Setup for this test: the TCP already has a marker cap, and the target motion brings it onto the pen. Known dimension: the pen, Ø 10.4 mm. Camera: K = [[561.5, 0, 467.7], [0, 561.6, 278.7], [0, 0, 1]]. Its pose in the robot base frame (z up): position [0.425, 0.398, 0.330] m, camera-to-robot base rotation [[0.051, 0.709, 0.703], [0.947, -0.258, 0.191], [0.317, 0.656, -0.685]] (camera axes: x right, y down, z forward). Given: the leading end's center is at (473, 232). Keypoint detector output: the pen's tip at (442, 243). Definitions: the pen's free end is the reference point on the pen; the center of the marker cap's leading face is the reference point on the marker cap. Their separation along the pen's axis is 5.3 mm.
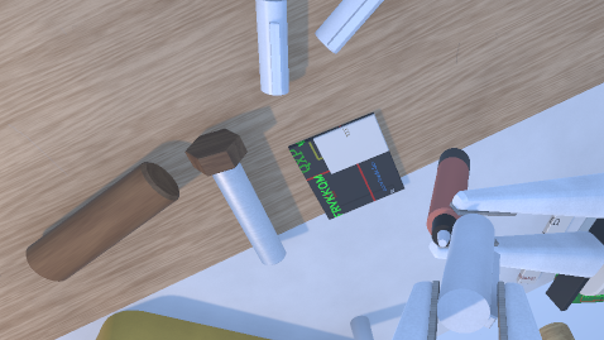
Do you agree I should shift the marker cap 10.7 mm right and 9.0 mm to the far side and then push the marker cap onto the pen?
Not yet. That move goes the wrong way. Tilt the marker cap's rear end 2 degrees right and 2 degrees to the far side, pivoting on its leading end. Move the marker cap 10.7 mm left and 9.0 mm to the far side. Then guide it straight on.

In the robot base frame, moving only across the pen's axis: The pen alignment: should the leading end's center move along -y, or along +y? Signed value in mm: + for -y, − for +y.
+11.6

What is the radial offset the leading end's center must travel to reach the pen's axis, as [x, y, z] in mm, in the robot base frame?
[7.2, -11.6, -2.8]

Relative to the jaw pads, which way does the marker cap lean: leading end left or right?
Right

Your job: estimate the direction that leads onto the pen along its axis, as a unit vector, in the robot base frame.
[0.19, 0.34, -0.92]

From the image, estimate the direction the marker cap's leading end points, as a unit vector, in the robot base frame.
[0.23, 0.36, -0.90]
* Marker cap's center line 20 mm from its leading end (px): (469, 260)
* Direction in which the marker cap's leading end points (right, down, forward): [0.07, -0.52, 0.85]
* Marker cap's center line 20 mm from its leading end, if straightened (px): (471, 262)
